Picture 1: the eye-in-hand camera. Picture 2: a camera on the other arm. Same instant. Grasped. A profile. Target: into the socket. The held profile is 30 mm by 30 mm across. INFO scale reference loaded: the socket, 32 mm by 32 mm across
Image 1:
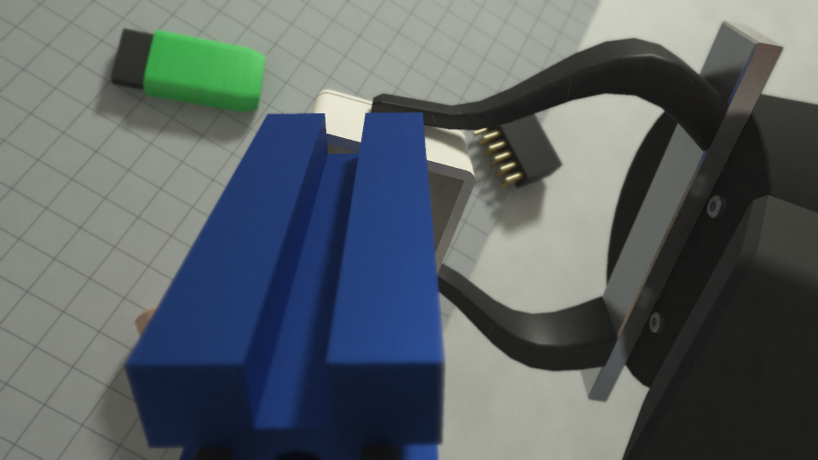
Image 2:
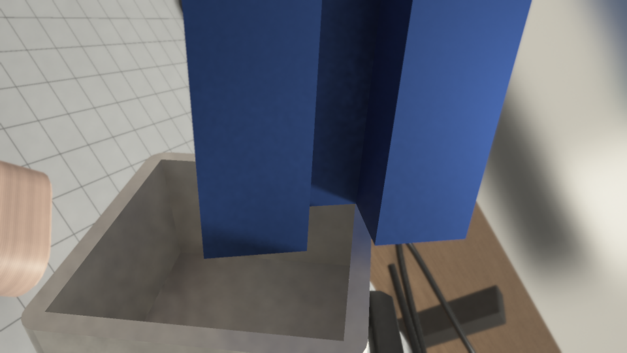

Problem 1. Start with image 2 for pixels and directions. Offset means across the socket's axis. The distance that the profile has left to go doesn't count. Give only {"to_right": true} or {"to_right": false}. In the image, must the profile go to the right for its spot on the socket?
{"to_right": false}
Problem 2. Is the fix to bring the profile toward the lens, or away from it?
Toward the lens, 5 mm.
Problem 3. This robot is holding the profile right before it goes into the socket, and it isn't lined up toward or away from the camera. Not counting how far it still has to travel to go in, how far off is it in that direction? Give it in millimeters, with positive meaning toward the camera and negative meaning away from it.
-5 mm
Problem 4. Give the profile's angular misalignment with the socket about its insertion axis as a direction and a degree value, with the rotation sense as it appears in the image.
anticlockwise 17 deg
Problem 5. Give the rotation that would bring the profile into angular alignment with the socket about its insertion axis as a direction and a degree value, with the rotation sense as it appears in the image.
clockwise 17 deg
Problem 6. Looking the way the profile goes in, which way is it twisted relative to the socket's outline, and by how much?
Counterclockwise, 17°
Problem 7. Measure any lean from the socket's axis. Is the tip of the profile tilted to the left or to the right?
The tip is tilted to the left.
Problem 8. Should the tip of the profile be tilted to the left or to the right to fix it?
The tip should be tilted to the right.
